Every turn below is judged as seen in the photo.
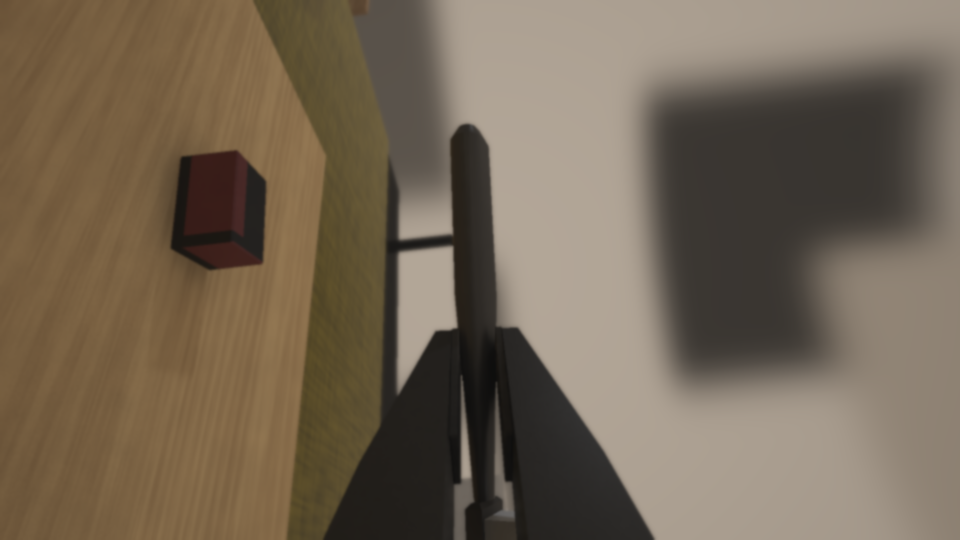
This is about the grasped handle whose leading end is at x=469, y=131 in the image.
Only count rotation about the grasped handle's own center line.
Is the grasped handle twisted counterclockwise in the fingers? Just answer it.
Yes
